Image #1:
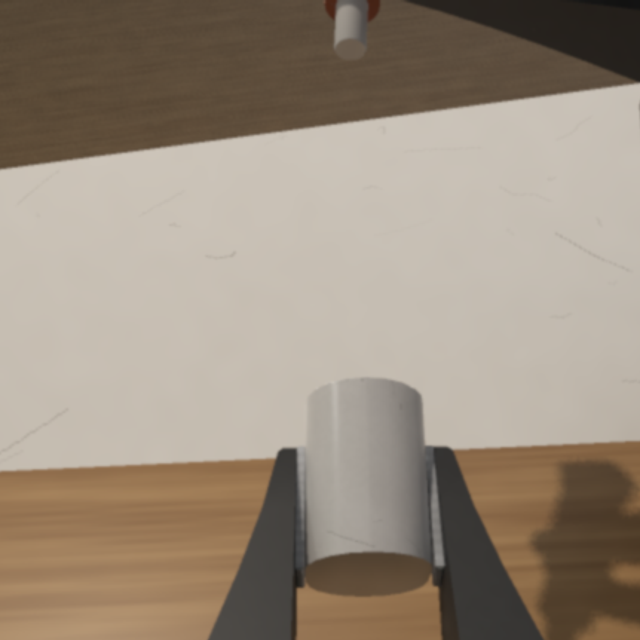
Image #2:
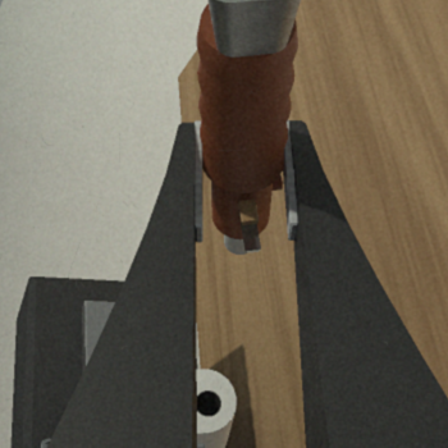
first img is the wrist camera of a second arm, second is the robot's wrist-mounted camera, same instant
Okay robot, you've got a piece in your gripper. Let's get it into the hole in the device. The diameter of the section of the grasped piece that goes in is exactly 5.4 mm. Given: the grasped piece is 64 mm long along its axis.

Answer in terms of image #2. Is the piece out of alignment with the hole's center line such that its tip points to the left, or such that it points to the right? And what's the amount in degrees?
Right, 4 degrees

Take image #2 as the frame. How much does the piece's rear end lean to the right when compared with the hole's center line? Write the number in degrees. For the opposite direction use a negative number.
-4

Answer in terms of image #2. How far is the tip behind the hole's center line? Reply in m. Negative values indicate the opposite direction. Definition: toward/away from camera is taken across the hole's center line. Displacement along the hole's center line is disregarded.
0.0014

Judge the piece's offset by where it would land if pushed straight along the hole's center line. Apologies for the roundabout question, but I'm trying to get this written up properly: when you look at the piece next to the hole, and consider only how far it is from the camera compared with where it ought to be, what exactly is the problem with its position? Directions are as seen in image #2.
It's too far from the camera

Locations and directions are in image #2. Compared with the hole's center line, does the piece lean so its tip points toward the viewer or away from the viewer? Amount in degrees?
Away, 5 degrees
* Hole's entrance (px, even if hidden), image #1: (369, 422)
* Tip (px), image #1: (350, 49)
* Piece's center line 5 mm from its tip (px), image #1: (351, 25)
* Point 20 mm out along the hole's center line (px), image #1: (365, 296)
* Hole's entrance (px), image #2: (208, 403)
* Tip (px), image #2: (239, 241)
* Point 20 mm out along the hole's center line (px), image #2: (215, 367)
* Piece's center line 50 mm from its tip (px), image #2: (247, 43)
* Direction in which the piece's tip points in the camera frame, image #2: [0.00, 0.61, 0.79]
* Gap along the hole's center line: 0.0686 m
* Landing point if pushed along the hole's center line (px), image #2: (208, 397)
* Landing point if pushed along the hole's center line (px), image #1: (358, 423)
